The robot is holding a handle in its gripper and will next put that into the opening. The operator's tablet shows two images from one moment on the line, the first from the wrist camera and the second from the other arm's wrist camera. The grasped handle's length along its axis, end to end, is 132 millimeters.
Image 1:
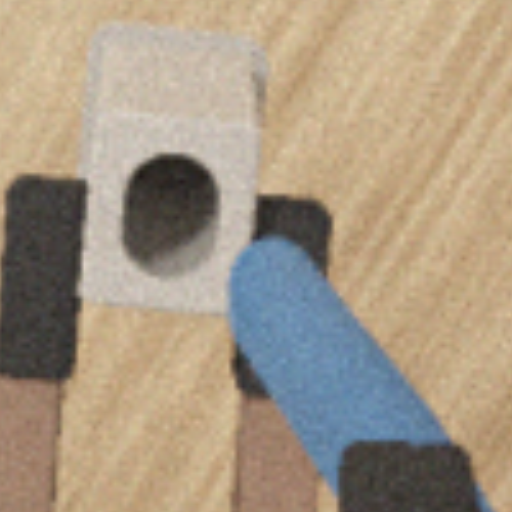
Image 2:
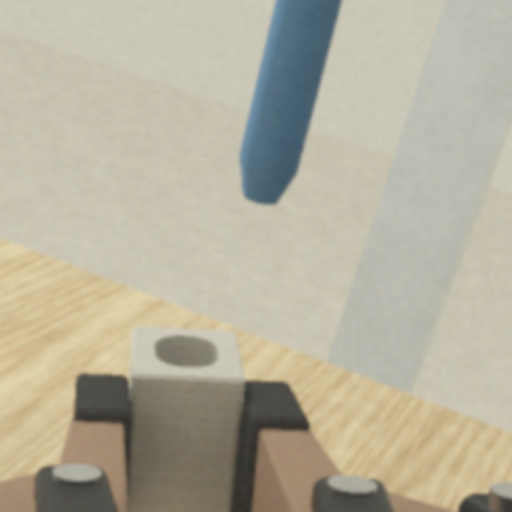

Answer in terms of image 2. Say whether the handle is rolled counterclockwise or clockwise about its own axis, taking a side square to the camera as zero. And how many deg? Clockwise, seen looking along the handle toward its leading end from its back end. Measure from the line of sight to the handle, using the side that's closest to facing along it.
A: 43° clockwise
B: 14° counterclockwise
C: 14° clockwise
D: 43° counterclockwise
B

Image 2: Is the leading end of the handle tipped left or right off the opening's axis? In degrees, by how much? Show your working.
Leading end at x=259, y=198
10 mm back along its center line: x=281, y=110
If it were straight, that would be at x=268, y=109
The difference has a component of 12.5 px right
At about 9.11 px/mm, that's 12.5 / 9.11 = 1.4 mm
Its back end leans asin(1.4 / 10) = 8° that way, so its leading end points left
Answer: 8° left

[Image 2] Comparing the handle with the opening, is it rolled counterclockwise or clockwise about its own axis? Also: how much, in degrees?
5° counterclockwise

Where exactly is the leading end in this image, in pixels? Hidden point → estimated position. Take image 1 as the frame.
x=261, y=284

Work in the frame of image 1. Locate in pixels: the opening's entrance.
x=170, y=216

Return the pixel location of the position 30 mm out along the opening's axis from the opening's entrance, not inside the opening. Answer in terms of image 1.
x=169, y=302

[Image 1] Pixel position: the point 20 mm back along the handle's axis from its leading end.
x=310, y=352

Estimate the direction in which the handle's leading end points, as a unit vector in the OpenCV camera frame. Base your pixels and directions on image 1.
[-0.16, -0.32, 0.93]

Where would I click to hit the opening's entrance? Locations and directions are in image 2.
x=186, y=351

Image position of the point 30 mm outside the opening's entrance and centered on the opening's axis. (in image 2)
x=206, y=100

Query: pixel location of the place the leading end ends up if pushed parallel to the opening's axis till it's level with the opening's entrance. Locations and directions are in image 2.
x=243, y=355

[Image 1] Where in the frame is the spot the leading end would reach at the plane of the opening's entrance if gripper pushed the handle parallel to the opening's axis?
x=255, y=229

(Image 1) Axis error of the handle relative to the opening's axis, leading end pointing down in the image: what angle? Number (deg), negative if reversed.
0

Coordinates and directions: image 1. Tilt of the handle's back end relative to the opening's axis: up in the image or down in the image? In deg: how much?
0°
